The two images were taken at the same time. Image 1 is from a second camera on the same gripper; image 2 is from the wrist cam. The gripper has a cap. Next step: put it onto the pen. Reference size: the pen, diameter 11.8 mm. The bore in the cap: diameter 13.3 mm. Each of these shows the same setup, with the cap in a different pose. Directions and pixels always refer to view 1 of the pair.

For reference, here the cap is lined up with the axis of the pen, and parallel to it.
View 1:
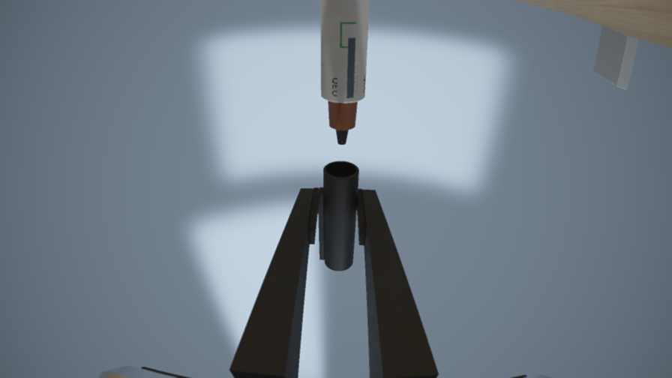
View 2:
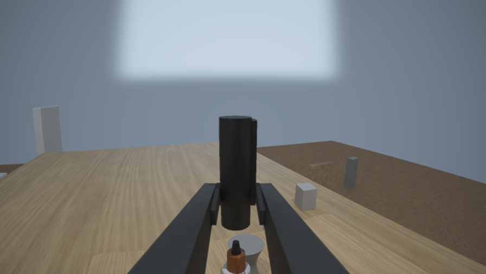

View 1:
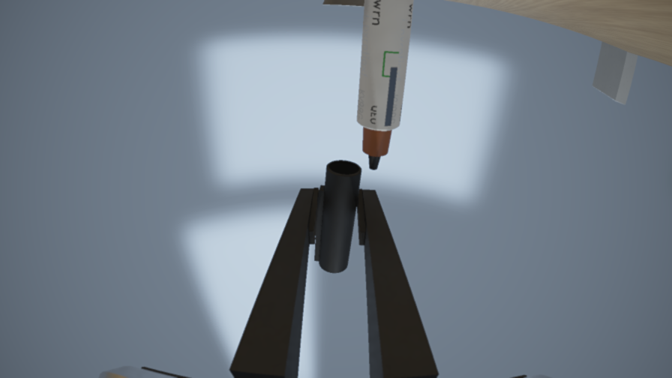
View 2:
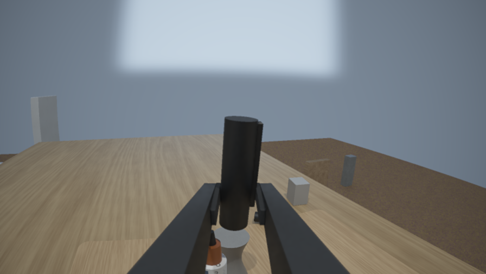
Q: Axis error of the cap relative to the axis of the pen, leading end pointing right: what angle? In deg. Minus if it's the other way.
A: +2
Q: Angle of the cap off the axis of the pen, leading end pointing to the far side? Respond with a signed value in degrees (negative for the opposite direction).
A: +2
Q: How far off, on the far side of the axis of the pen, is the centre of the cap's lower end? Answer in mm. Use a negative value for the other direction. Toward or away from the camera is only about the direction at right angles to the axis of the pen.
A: +3.8
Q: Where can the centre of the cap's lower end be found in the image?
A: [344, 167]
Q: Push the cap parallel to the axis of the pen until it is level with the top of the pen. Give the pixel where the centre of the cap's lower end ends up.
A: [344, 161]

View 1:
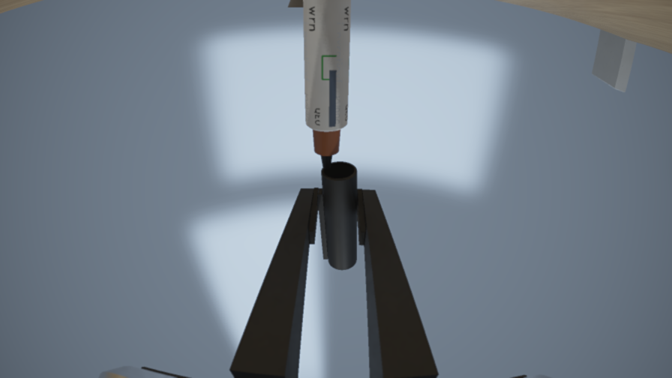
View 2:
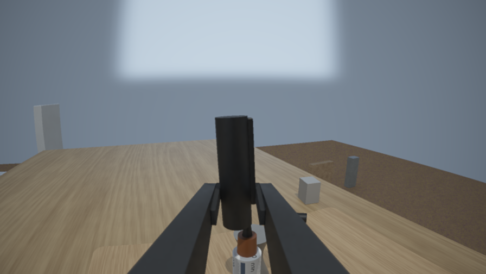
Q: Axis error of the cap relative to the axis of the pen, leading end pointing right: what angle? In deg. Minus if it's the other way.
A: -3
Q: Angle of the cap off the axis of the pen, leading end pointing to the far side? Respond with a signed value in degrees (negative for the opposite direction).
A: -2
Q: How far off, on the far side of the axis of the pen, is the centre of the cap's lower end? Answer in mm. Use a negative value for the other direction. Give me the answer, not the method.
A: -1.7
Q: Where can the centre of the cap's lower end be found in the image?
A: [339, 170]
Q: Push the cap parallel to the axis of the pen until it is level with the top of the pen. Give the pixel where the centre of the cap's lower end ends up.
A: [339, 168]
